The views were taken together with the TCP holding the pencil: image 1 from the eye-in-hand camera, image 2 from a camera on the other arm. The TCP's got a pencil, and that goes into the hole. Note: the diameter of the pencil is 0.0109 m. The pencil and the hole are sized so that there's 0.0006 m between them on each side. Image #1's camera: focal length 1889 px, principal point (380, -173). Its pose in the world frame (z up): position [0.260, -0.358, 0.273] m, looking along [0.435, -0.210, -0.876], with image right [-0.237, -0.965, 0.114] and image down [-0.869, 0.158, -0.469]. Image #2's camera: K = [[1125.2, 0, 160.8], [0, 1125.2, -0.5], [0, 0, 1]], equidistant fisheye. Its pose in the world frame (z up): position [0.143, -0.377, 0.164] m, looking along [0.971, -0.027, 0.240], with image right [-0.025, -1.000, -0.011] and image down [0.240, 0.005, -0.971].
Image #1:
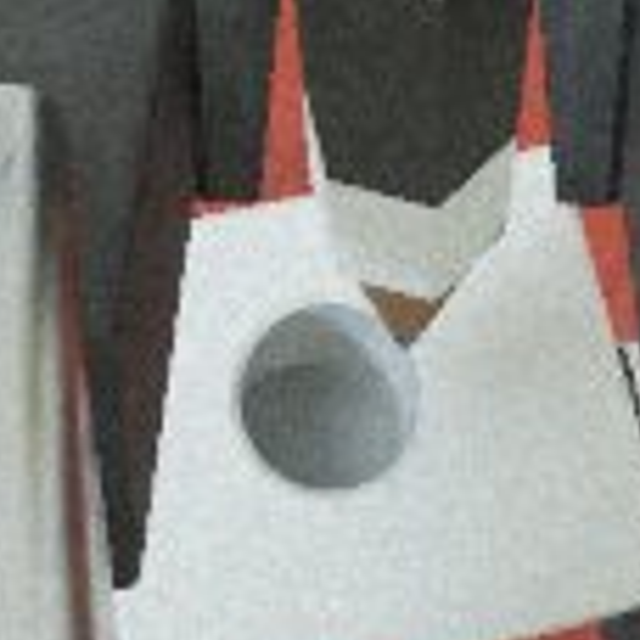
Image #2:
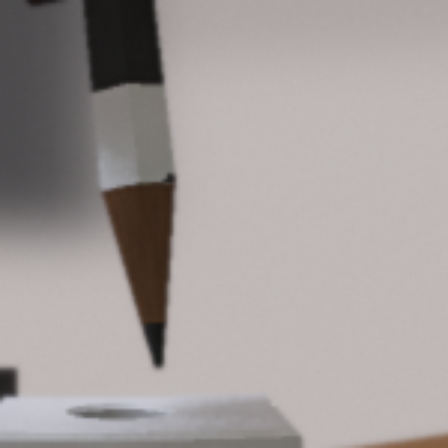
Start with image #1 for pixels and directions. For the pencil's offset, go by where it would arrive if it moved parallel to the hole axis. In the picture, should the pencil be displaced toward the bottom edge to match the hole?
Yes
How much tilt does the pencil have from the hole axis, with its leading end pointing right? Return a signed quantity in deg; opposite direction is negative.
+7
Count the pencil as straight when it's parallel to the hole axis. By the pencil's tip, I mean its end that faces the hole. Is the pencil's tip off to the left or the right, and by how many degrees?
The right, 7°
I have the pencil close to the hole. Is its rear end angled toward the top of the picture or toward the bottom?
Top
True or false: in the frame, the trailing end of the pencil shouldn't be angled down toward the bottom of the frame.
False
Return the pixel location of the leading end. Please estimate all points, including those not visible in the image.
(407, 341)
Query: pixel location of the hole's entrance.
(331, 393)
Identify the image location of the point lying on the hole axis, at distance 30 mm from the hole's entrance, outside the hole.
(386, 288)
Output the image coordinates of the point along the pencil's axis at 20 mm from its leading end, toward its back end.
(407, 225)
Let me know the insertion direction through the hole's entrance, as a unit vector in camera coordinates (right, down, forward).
[-0.12, 0.45, 0.89]
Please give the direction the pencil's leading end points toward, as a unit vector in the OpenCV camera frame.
[0.01, 0.55, 0.84]
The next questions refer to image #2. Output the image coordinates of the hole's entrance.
(120, 411)
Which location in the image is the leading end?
(158, 368)
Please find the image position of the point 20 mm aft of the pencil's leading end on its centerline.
(141, 211)
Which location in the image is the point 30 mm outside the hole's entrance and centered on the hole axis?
(117, 169)
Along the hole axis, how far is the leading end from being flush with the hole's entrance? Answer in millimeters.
5.1 mm
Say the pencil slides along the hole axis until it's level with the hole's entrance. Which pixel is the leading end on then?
(159, 408)
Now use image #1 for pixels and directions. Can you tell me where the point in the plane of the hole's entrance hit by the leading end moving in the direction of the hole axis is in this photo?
(397, 357)
